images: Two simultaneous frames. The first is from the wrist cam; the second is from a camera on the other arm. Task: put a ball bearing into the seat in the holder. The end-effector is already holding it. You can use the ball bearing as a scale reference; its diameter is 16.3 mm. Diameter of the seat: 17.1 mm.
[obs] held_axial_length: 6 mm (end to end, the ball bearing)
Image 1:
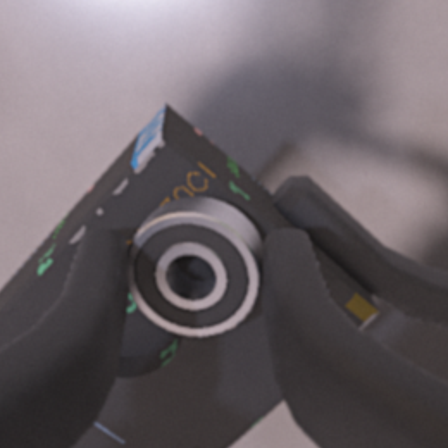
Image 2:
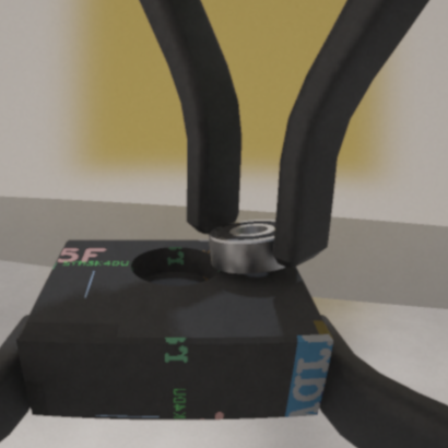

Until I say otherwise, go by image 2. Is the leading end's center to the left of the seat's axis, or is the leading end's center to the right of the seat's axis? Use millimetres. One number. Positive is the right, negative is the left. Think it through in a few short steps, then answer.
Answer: Leading end at (254, 258), seat at (175, 264)
Gap along the axis ≈ 1.6 mm
Pushed straight in, it lands at (253, 266)
Its miss has a component of 78.3 px to the right
Scale that way ≈ 5.26 px/mm
Offset = 78.3 / 5.26 = 14.9 mm
Answer: 14.9

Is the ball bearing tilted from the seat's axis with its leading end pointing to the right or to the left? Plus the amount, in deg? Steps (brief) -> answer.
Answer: Leading end at (254, 258)
10 mm back along its center line: (249, 207)
If it were straight, that would be at (257, 208)
The difference has a component of 7.2 px to the left
At about 5.44 px/mm, that's 7.2 / 5.44 = 1.3 mm
Its rear end leans asin(1.3 / 10) = 7° that way, so its leading end points to the right
Answer: right, 7°

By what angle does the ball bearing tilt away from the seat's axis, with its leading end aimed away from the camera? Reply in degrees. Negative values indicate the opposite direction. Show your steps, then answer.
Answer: Leading end at (254, 258)
10 mm back along its center line: (249, 207)
If it were straight, that would be at (257, 208)
The difference has a component of 2.2 px further from the camera
At about 1.79 px/mm, that's 2.2 / 1.79 = 1.2 mm
Its rear end leans asin(1.2 / 10) = 7° that way, so its leading end points nearer to the camera
Answer: -7
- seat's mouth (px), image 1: (119, 324)
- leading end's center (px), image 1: (199, 258)
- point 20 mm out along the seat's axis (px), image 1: (103, 412)
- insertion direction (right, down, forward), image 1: [-0.01, -0.22, 0.98]
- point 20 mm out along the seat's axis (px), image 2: (175, 161)
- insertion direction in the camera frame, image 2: [0.00, 0.92, 0.38]
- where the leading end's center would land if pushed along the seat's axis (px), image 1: (199, 252)

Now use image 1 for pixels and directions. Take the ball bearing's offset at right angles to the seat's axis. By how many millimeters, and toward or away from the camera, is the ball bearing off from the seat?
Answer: 11.6 mm toward the camera.

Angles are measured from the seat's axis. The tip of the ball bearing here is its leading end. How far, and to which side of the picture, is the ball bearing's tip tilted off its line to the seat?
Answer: 10° to the right
